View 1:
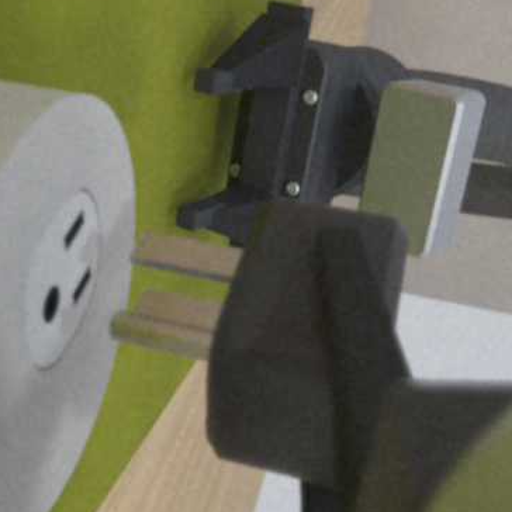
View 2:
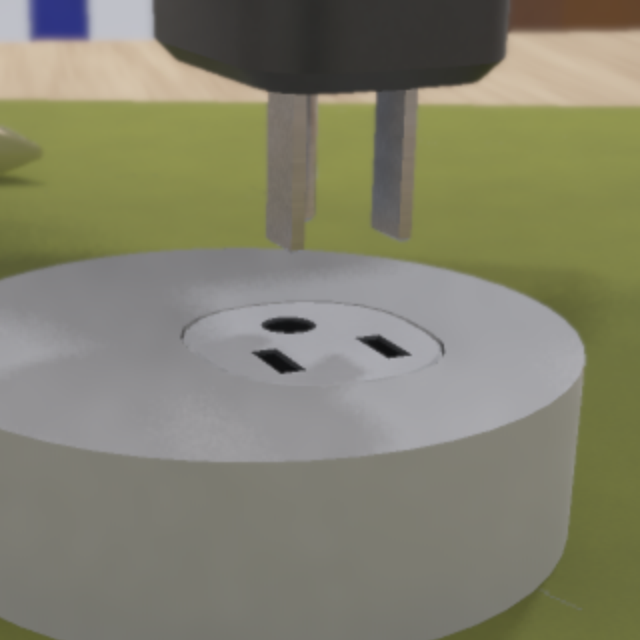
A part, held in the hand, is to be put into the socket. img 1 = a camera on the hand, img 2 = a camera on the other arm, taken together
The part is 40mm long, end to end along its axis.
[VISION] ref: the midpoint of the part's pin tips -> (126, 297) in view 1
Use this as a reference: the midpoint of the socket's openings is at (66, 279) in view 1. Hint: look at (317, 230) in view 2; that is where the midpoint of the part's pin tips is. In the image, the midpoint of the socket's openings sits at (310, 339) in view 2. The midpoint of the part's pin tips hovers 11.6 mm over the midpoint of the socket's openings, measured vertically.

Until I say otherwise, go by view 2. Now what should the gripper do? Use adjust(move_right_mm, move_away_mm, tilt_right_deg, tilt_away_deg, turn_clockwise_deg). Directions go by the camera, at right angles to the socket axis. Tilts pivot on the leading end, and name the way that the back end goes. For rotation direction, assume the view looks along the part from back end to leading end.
adjust(-0.4, -3.3, 0, 0, 0)
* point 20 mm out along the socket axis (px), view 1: (183, 304)
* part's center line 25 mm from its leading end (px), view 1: (284, 331)
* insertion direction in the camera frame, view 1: [-0.96, -0.19, 0.22]
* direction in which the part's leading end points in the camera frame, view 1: [-0.96, -0.19, 0.22]
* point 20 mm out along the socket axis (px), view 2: (315, 159)
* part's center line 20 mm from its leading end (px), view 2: (321, 42)
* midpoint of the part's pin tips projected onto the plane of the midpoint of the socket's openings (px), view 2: (314, 330)
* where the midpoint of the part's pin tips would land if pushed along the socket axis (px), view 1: (58, 282)
